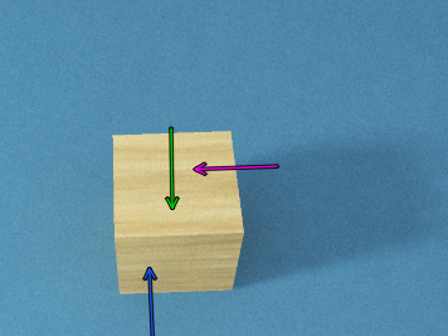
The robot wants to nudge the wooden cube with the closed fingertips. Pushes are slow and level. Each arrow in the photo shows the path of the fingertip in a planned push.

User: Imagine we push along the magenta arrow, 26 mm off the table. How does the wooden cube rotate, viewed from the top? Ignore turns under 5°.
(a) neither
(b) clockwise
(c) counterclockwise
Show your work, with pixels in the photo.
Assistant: The push goes from (277, 166) to (195, 169).
In the photo, it goes mostly left.
The center of mass is at (173, 214).
The push's line passes above the center of mass.
Pushing left, above the center of mass, turns it counterclockwise.
Answer: c
